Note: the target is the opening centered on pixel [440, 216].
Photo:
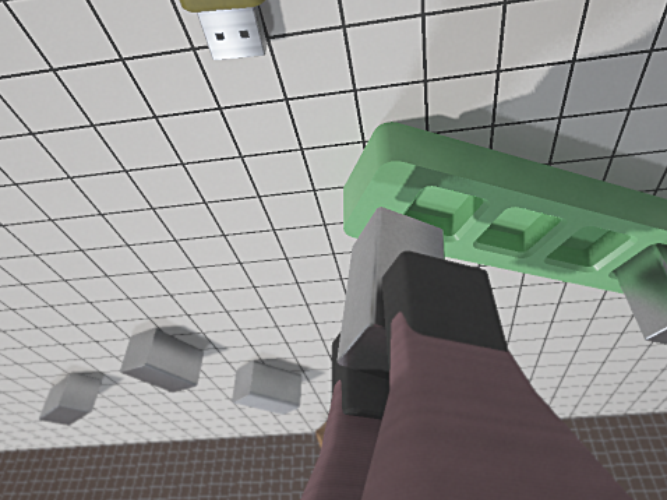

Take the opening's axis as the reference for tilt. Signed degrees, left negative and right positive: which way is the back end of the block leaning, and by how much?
-5.7°
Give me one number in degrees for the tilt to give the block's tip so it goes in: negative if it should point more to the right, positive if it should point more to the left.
+5.7°
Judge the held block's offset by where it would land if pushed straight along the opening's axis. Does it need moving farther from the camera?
Yes.
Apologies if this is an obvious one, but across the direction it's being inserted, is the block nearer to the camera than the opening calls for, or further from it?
nearer
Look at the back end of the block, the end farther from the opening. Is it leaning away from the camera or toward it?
Toward it
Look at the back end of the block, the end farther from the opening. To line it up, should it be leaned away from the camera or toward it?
Away
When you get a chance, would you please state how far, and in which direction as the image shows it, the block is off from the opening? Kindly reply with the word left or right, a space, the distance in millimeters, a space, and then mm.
left 12.3 mm
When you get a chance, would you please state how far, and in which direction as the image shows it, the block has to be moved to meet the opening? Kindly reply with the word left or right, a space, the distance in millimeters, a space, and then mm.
right 12.3 mm
